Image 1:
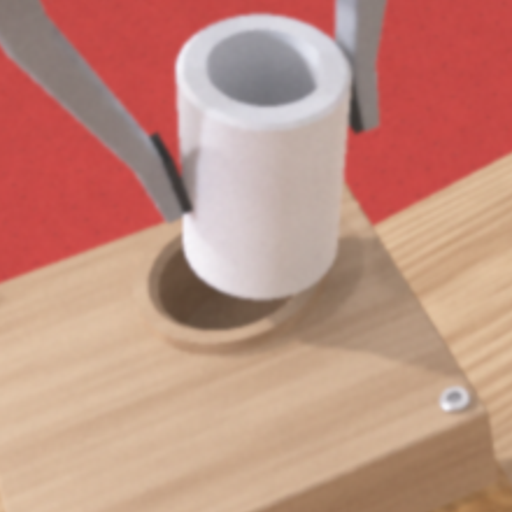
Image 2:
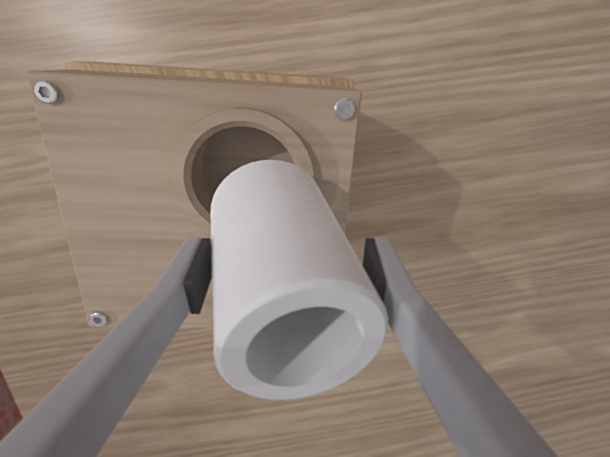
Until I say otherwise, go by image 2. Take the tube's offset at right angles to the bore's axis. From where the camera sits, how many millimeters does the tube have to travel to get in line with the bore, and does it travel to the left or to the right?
9.6 mm, to the left
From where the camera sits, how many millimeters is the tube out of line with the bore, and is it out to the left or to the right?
9.6 mm, to the right
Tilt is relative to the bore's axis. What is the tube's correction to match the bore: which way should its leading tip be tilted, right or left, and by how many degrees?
Right, 11.7 degrees
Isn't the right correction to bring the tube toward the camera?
Yes
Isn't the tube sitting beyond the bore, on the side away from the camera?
Yes
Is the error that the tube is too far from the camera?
Yes
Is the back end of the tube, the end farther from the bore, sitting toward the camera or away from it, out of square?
Away from it
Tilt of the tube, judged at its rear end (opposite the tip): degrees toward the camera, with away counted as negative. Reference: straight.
-6.7°
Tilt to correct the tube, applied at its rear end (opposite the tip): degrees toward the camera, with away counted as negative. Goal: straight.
6.7°
